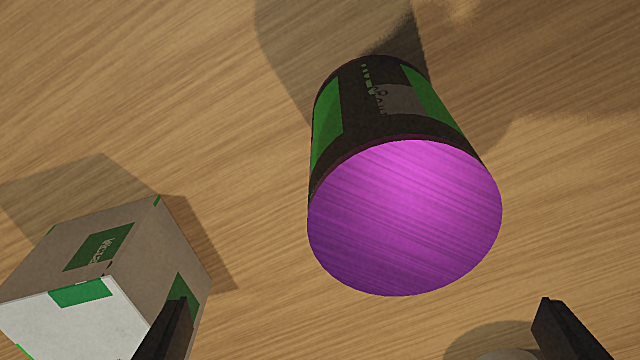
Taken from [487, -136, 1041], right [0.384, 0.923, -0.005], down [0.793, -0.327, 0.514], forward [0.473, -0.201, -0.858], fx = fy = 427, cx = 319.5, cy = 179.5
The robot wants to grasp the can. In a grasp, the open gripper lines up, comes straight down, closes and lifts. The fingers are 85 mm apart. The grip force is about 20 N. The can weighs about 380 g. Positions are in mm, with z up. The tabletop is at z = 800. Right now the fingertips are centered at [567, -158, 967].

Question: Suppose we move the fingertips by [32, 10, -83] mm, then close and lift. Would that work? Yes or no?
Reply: Yes

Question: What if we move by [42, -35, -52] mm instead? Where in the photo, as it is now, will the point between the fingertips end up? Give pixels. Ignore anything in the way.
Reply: [306, 302]

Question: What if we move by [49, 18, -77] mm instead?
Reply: [422, 238]

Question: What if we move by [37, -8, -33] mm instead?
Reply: [370, 314]

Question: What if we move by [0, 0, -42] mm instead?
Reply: [352, 212]

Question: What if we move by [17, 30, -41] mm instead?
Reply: [454, 226]
